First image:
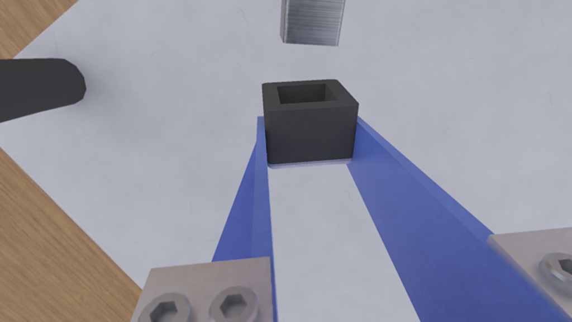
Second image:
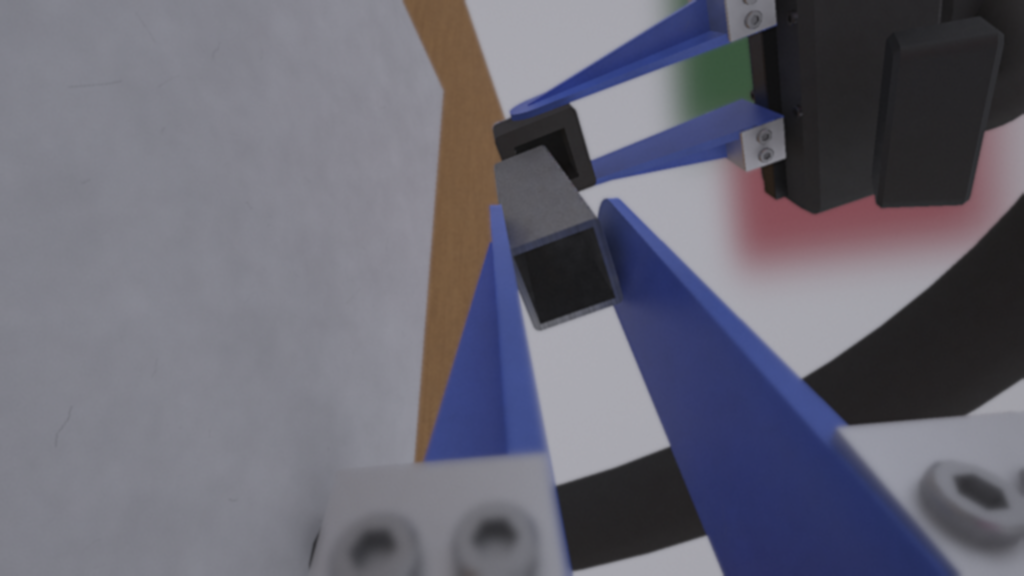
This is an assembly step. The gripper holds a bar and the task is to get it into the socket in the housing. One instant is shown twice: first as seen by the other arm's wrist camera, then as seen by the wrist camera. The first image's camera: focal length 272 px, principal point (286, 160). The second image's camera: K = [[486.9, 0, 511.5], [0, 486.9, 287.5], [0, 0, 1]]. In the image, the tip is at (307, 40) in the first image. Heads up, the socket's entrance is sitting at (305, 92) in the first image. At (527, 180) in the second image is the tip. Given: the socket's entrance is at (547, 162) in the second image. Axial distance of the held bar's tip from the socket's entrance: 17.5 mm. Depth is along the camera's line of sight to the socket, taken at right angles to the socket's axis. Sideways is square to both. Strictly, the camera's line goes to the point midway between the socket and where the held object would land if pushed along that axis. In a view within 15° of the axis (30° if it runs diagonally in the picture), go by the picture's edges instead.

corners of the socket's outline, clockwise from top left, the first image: (276, 86), (325, 83), (338, 100), (280, 104)
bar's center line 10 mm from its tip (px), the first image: (310, 10)
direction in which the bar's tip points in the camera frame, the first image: [-0.07, 0.84, 0.54]
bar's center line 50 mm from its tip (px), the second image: (544, 222)
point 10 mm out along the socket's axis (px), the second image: (550, 170)
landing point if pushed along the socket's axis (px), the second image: (523, 166)
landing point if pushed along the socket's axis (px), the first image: (306, 85)

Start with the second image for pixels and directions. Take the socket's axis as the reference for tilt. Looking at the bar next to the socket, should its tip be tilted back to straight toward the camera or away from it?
Its tip should be tilted back toward the camera.

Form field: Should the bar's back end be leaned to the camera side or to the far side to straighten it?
The back end should be leaned 6° to the far side.

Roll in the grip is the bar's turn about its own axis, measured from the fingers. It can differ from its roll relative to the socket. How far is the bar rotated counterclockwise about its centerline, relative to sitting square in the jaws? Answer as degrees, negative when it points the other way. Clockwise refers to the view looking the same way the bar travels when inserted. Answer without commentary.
+18

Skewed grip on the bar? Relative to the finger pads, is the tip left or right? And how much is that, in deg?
right, 1 degree
